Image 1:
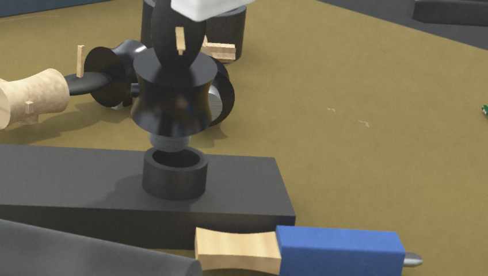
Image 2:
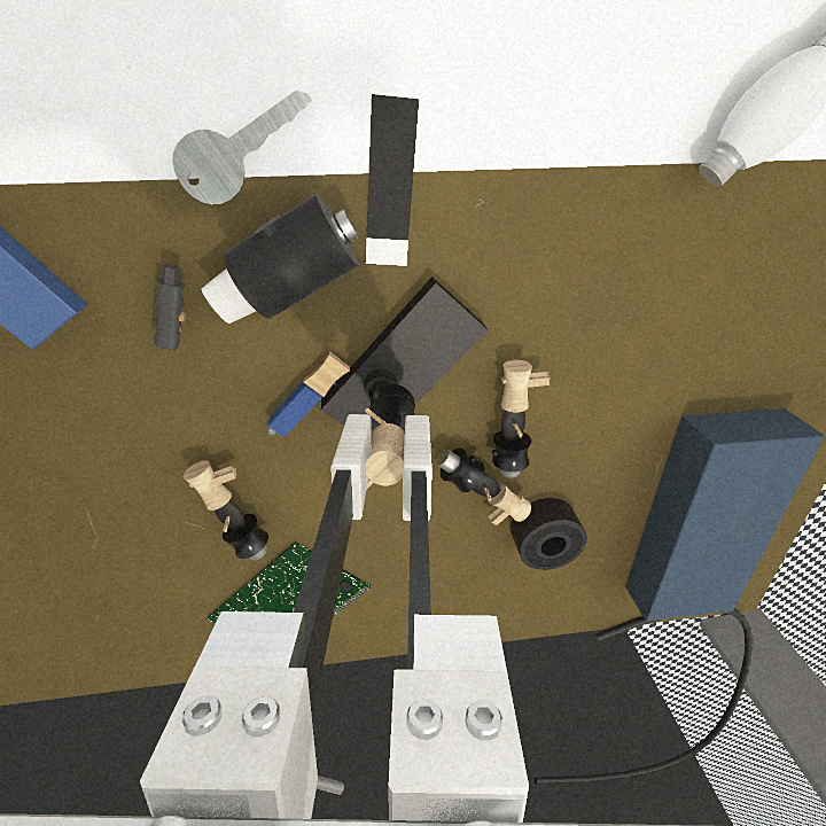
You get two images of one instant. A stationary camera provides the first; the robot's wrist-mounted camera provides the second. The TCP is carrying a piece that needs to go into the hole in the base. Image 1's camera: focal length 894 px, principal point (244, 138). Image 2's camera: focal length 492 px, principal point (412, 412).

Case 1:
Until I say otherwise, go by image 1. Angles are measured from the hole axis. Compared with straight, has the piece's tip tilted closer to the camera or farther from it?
Farther from the camera.
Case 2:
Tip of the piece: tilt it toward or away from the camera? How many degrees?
Toward, 11°
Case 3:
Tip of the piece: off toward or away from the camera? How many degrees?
Away, 11°
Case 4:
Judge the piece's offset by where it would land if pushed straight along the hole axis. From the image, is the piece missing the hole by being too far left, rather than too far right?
Yes
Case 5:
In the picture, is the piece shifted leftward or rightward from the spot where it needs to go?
It's shifted leftward.
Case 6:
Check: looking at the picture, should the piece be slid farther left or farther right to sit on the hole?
Farther right
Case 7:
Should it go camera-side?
Yes.
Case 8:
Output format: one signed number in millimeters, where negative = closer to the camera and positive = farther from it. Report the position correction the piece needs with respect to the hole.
-5.1
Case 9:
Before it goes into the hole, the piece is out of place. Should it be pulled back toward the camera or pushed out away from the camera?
Pulled back
